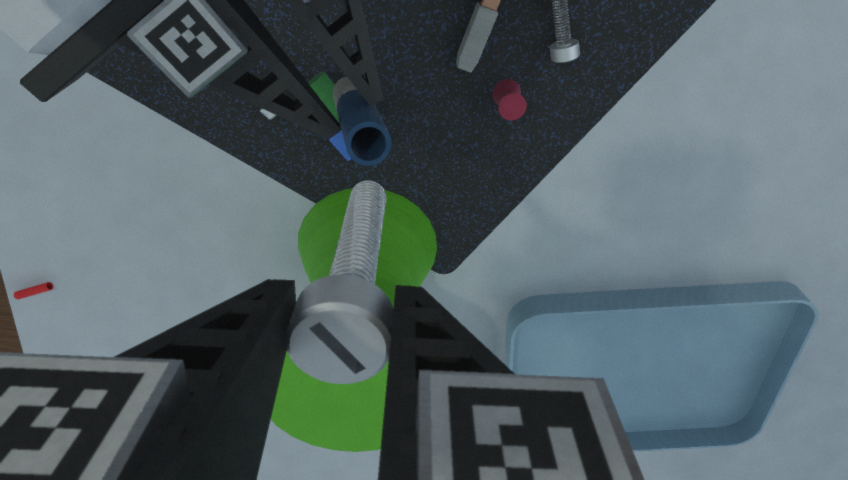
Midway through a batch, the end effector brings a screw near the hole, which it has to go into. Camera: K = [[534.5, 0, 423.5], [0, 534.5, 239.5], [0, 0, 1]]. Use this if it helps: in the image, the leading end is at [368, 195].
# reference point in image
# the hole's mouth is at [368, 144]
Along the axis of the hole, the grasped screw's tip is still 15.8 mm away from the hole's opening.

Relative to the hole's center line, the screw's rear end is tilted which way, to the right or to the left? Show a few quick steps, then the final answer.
Leading end at [368, 195]
50 mm back along its center line: [338, 348]
If it were straight, that would be at [411, 341]
The difference has a component of 71.7 px to the left
At about 7.08 px/mm, that's 71.7 / 7.08 = 10.1 mm
Its rear end leans asin(10.1 / 50) = 12° that way, so its leading end points to the right
Final answer: left

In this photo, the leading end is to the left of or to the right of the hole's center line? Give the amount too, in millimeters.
3.7 mm left

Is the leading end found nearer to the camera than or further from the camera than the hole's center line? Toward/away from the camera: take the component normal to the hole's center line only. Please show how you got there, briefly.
Leading end at [368, 195], hole at [368, 144]
Gap along the axis ≈ 15.8 mm
Pushed straight in, it lands at [361, 169]
Its miss has a component of 21.6 px further from the camera
Scale that way ≈ 3.86 px/mm
Offset = 21.6 / 3.86 = 5.6 mm
Final answer: further

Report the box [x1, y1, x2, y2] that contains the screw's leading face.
[351, 179, 386, 211]

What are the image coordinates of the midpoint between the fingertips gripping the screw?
[345, 296]

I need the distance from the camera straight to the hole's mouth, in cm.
13.2 cm

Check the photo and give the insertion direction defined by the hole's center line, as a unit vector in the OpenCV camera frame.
[-0.21, -0.49, 0.85]

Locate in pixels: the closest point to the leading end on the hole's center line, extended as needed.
[377, 168]
